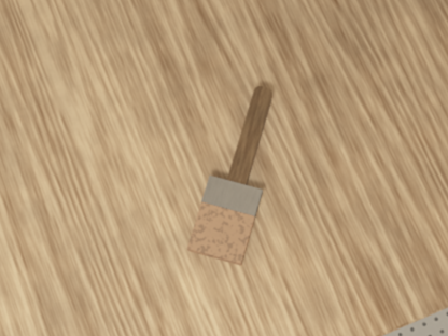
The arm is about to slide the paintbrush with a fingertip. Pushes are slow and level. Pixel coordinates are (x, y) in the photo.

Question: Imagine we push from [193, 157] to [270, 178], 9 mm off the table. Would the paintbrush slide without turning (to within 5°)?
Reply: No.
